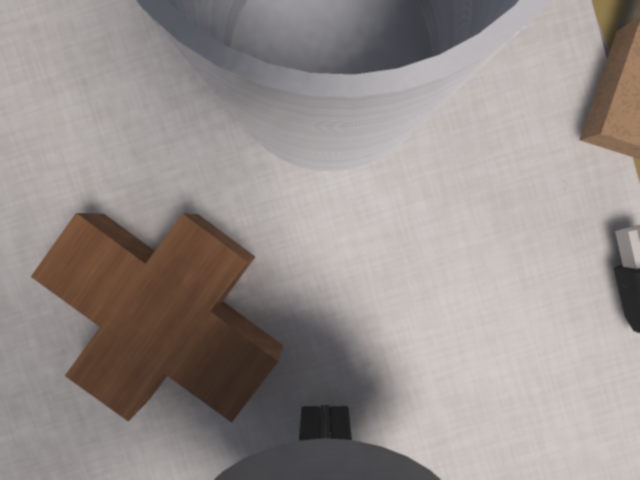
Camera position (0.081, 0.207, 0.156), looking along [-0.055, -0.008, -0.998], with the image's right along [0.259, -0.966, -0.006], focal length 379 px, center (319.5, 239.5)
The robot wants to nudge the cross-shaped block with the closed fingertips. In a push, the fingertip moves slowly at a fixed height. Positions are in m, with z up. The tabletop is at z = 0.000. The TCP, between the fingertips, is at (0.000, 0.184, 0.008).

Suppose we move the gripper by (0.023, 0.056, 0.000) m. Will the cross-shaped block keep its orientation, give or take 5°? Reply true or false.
true

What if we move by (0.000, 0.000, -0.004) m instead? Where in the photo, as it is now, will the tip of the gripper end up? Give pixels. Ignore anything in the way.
(325, 423)
